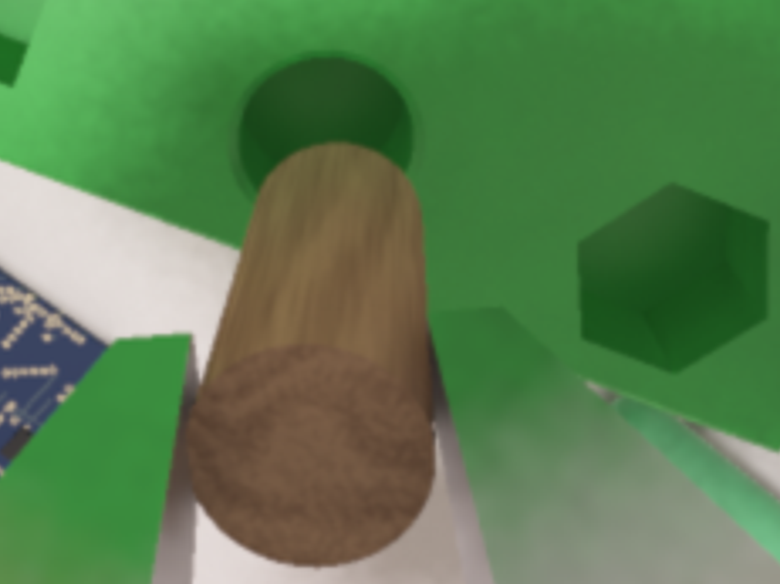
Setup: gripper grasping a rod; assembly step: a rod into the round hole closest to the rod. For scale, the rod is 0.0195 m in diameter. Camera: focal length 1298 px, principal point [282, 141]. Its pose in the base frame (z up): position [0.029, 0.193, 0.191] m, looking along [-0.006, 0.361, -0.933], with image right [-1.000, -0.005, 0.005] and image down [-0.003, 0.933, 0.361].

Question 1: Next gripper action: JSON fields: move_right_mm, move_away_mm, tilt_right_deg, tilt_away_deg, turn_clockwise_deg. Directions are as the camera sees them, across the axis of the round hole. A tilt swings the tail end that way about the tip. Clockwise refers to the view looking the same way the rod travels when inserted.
{"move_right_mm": -0.4, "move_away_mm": -5.7, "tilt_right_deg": 5, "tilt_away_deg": 5, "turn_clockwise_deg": 0}
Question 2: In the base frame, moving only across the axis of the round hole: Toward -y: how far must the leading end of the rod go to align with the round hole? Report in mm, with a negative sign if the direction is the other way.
6
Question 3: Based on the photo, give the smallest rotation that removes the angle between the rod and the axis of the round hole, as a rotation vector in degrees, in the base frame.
[-4, -5, 0]
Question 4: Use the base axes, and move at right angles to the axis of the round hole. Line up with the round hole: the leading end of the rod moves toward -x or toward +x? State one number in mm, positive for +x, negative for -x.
1
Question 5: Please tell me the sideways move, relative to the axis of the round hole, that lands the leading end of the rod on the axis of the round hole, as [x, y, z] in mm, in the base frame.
[1.0, -5.6, 0.0]
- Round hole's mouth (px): [326, 144]
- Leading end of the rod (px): [337, 224]
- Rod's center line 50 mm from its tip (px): [310, 445]
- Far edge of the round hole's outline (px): [334, 225]
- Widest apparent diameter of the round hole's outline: 178 px
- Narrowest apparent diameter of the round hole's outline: 164 px
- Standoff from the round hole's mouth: 11 mm
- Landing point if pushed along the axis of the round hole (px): [333, 187]
